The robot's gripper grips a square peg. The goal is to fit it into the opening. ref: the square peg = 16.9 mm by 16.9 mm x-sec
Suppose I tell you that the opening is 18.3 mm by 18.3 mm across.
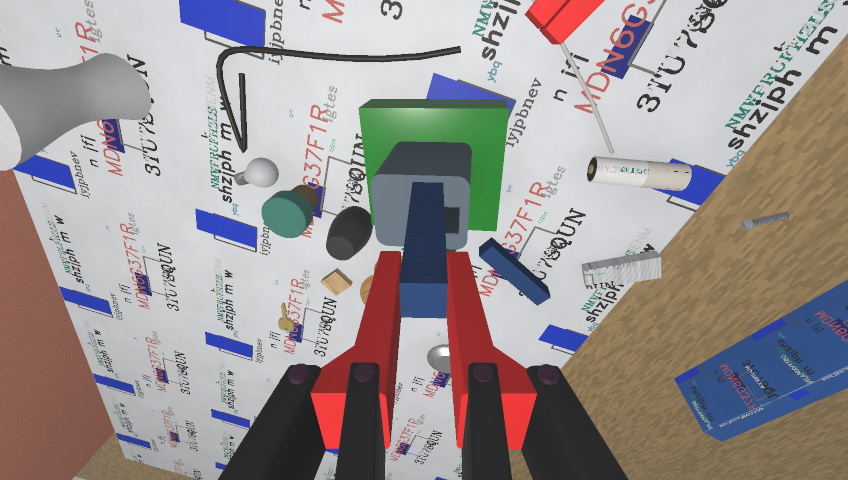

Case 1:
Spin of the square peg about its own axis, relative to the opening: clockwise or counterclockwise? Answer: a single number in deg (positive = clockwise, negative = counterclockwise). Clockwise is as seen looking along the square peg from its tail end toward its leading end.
1.3

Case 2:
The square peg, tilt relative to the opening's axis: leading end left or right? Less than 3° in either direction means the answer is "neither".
Left

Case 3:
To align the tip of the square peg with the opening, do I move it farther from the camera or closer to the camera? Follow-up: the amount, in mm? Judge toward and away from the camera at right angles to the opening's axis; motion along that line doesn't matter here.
Farther, 20.8 mm

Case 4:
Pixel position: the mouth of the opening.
(444, 220)

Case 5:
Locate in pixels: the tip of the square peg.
(427, 196)

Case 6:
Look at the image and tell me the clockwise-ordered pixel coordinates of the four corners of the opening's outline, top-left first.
(429, 207), (459, 208), (458, 234), (430, 232)

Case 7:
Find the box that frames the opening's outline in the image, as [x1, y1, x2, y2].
[429, 207, 459, 234]

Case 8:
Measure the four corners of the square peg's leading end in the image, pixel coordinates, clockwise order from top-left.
(412, 182), (443, 182), (442, 209), (412, 209)

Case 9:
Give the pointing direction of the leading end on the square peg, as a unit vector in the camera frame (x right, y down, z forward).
[0.03, -0.55, 0.83]

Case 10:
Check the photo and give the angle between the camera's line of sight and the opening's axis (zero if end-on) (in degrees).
29.0°

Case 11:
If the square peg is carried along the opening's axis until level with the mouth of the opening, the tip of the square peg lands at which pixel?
(430, 186)

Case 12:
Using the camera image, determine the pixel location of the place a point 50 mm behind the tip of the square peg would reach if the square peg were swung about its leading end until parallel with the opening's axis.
(413, 243)
